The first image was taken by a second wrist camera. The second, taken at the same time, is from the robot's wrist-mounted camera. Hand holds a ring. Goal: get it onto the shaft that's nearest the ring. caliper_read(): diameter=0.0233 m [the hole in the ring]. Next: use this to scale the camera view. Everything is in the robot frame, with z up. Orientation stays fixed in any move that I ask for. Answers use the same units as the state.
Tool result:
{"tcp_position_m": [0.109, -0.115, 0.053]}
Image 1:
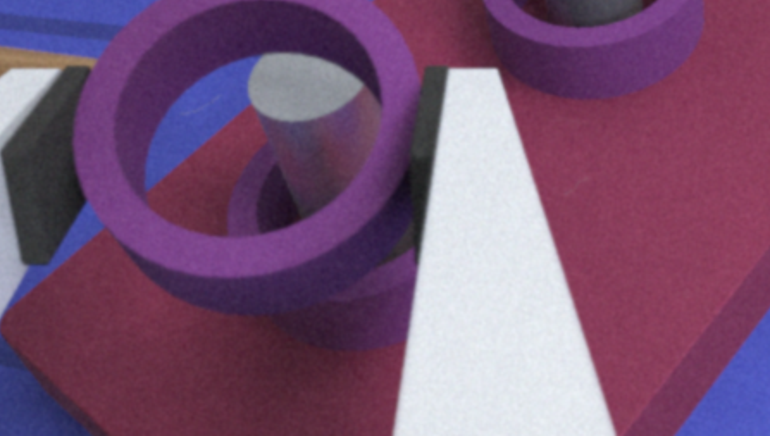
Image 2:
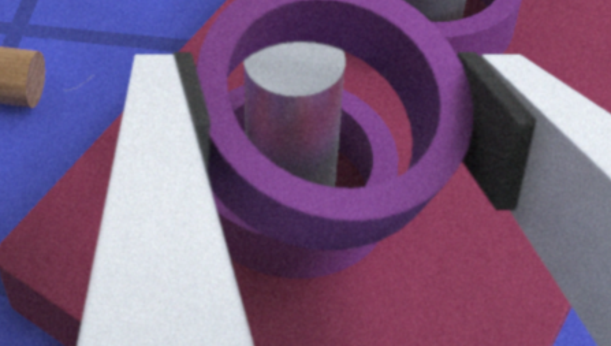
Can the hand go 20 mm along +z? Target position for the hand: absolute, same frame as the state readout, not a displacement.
[0.109, -0.115, 0.073]

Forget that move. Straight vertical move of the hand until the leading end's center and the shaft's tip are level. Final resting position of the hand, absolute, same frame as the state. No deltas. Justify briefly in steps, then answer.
Now at [0.109, -0.115, 0.053]
Move by [0.000, 0.000, -0.005]
x: 0.109 + 0.000 = 0.109
y: -0.115 + 0.000 = -0.115
z: 0.053 - 0.005 = 0.048
Answer: [0.109, -0.115, 0.048]
